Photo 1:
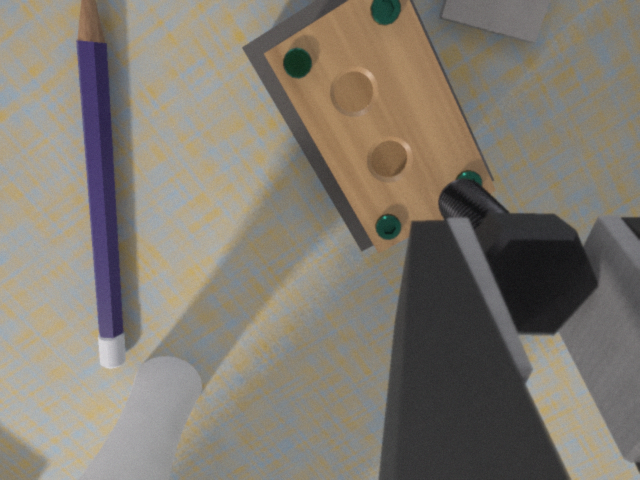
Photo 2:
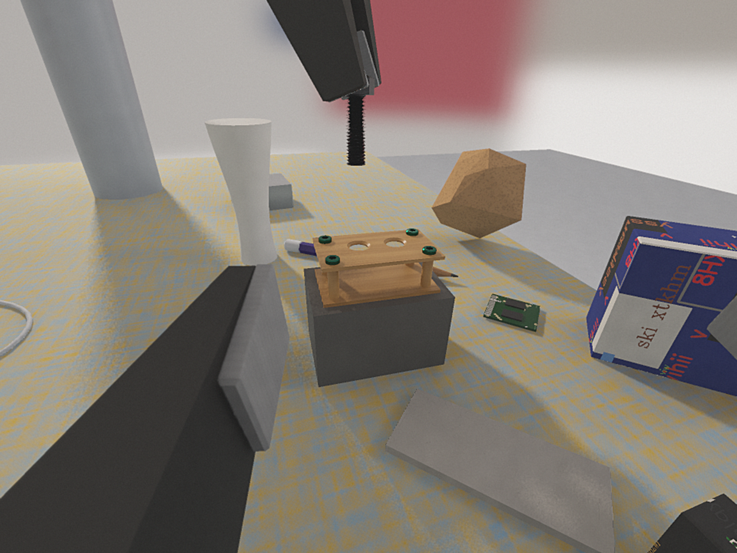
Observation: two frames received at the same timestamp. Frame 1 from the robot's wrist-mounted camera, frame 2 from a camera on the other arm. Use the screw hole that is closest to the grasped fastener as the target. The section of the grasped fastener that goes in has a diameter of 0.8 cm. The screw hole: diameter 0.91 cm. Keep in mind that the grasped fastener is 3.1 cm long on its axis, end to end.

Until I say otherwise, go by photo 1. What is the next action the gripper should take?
Tilt the grasped fastener's back end 3.9° right, pivoting on its tip. Move the grasped fastener 0.5 cm left. Then guide it straight in.
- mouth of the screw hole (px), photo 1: (389, 159)
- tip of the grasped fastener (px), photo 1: (461, 200)
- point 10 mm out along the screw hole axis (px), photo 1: (397, 168)
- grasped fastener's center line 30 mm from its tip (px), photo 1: (527, 281)
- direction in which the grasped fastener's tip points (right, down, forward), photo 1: [0.04, -0.36, 0.93]
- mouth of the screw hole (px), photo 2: (358, 245)
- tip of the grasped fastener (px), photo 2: (356, 164)
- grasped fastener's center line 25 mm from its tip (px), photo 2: (355, 95)
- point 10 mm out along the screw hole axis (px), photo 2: (358, 225)
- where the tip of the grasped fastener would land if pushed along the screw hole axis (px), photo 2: (356, 250)
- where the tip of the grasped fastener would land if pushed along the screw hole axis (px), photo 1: (411, 158)
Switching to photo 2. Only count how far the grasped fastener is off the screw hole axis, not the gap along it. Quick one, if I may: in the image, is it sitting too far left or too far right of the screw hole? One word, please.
left
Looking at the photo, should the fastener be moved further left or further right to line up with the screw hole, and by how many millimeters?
Further right, 1 mm
